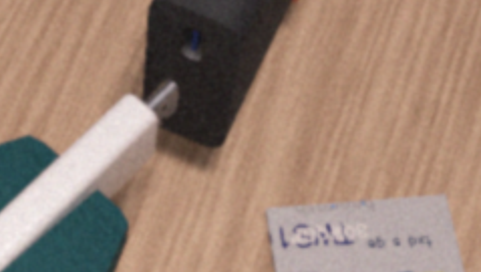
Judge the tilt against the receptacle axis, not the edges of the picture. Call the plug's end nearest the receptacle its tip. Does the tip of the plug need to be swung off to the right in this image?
No.

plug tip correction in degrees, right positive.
-17.6

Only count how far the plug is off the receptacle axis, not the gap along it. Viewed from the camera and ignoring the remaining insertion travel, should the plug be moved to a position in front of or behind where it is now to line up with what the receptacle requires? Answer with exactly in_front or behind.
in_front
